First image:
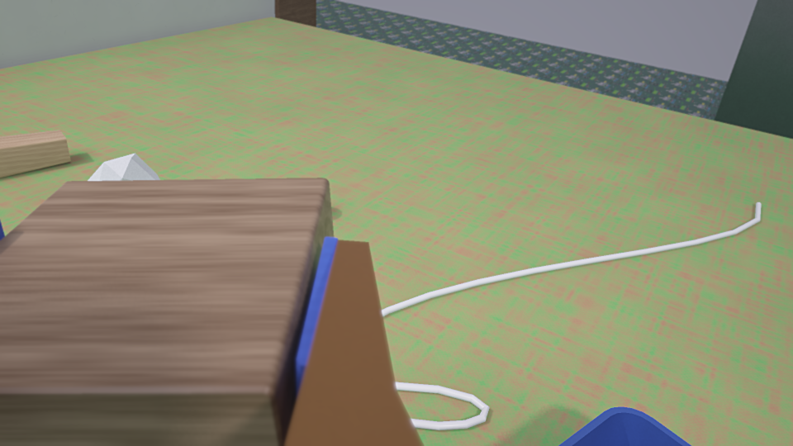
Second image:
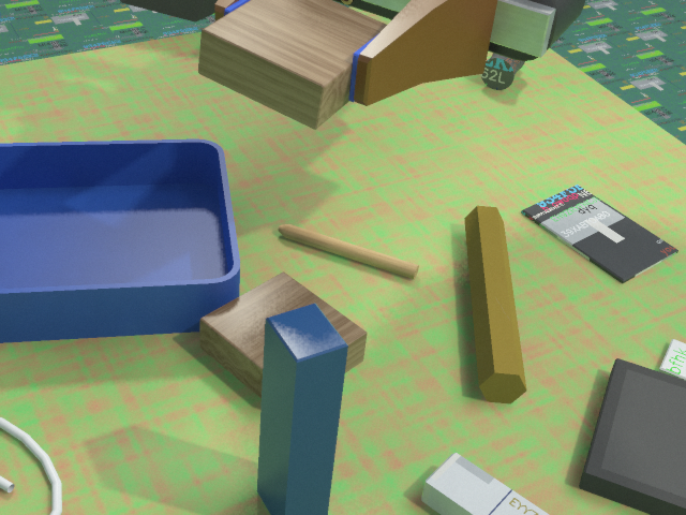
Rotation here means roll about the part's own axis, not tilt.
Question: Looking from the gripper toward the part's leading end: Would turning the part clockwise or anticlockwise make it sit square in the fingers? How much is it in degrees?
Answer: 5.8° clockwise

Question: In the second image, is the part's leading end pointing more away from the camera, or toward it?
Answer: toward

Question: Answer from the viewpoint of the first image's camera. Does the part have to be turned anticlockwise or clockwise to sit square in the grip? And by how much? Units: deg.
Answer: 5.8° clockwise

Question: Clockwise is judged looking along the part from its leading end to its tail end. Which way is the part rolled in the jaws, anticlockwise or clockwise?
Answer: clockwise

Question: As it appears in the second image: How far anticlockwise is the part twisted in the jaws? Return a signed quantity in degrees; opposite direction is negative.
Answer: -5.8
